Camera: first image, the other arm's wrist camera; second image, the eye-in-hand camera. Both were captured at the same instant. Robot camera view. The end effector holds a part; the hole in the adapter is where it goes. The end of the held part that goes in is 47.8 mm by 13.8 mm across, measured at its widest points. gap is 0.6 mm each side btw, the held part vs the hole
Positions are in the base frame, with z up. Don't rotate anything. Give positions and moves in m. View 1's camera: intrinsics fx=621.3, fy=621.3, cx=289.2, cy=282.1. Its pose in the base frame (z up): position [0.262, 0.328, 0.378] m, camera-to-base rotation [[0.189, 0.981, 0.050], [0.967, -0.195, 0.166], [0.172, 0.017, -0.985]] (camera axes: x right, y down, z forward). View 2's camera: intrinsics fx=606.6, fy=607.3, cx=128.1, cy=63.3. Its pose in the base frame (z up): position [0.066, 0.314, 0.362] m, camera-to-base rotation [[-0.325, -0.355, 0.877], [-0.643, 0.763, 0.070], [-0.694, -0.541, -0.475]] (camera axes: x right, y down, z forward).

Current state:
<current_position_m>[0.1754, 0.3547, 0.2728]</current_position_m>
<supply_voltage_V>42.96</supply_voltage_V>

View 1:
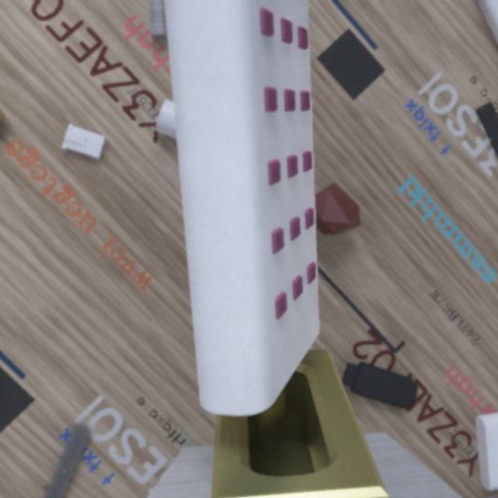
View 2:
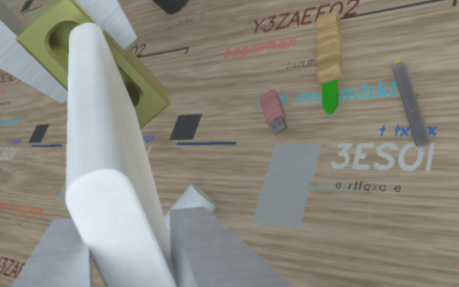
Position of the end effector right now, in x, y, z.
[0.1754, 0.3547, 0.2728]
